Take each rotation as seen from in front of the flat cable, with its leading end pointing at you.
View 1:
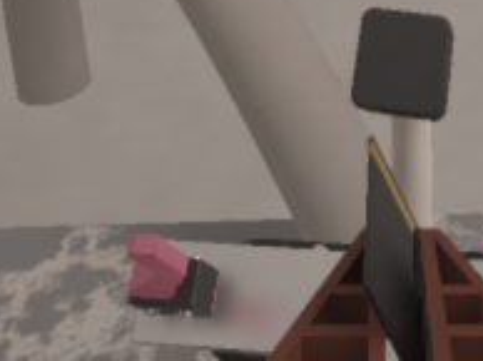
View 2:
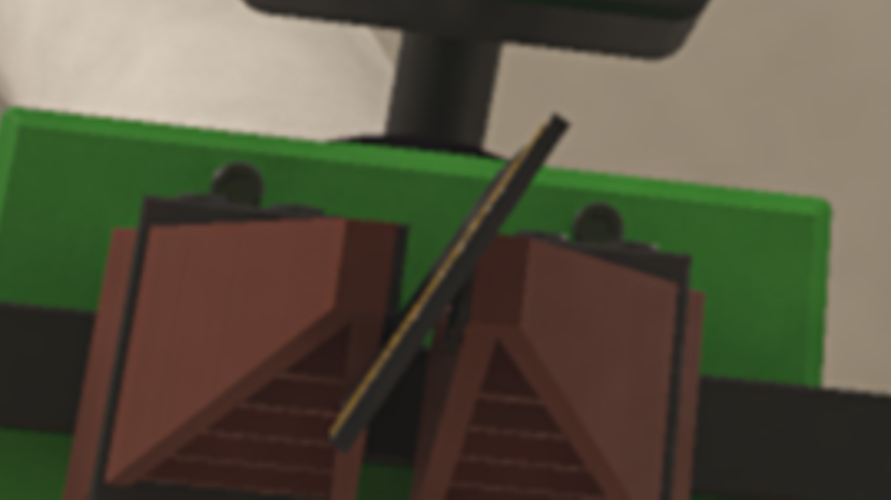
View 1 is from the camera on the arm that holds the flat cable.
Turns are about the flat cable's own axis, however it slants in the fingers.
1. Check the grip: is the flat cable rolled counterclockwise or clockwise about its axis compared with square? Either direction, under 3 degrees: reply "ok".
clockwise

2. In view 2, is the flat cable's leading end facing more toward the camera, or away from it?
toward

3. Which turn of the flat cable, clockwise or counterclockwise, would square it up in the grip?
counterclockwise
